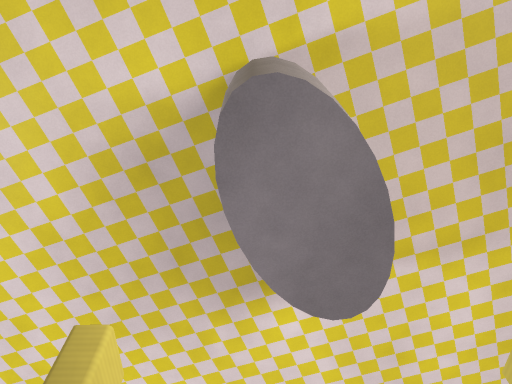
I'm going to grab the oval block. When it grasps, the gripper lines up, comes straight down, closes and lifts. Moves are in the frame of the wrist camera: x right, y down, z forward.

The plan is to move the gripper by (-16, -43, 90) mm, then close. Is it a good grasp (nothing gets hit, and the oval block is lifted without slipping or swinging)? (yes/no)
no
